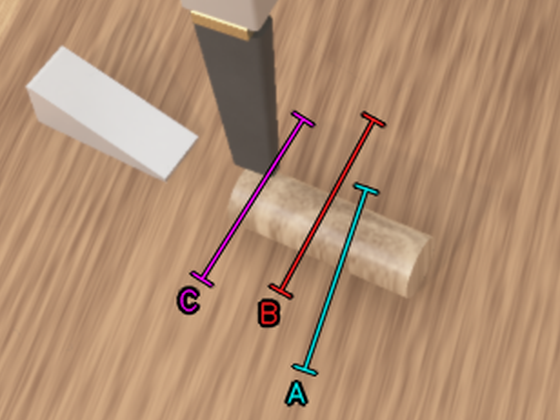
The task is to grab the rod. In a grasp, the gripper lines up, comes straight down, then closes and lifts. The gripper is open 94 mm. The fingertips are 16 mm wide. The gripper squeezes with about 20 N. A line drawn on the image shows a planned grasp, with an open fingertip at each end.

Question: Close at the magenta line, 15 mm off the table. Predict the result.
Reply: It's held firmly, and lifts cleanly.
